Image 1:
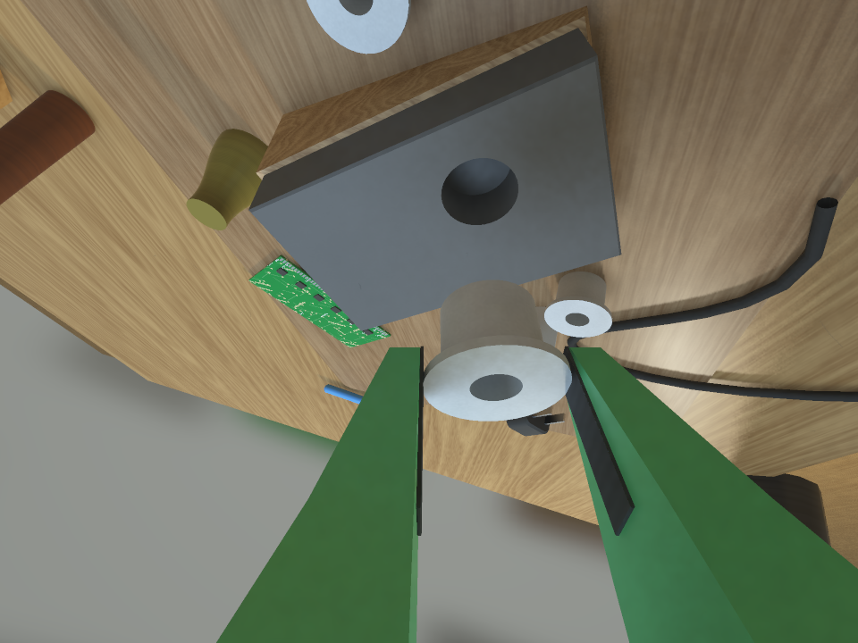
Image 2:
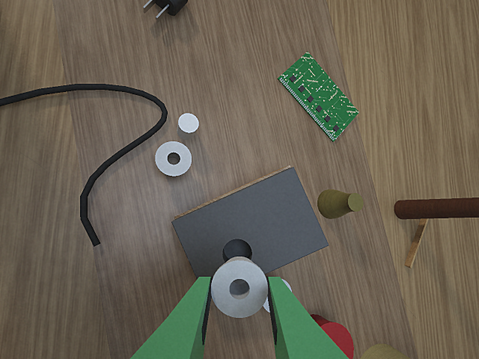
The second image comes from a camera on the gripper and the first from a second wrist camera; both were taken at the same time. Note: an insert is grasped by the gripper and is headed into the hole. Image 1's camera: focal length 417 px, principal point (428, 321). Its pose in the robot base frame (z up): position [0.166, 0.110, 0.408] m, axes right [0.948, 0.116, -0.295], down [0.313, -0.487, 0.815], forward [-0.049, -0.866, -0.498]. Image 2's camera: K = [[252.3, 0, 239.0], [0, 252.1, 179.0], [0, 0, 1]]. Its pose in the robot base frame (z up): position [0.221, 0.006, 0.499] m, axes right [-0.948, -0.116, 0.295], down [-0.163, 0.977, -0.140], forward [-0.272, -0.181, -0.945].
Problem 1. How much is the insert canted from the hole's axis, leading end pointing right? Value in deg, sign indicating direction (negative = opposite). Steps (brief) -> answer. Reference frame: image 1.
Leading end at (487, 313)
10 mm back along its center line: (491, 350)
If it were straight, that would be at (491, 350)
The difference has a component of 0.0 px left
At about 4.93 px/mm, that's 0.0 / 4.93 = 0.0 mm
Its tail end leans asin(0.0 / 10) = 0° that way
Final answer: 0
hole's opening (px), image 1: (479, 194)
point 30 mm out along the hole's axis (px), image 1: (489, 266)
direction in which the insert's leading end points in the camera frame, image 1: [0.00, -0.77, 0.63]
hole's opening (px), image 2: (237, 253)
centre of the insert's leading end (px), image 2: (239, 274)
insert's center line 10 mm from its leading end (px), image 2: (239, 281)
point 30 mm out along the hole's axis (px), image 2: (236, 267)
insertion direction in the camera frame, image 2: [0.00, 0.01, 1.00]
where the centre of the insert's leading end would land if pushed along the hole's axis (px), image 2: (239, 252)
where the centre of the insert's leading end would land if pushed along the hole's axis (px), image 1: (473, 196)

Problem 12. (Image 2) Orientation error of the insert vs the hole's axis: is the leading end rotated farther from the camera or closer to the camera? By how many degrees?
0°
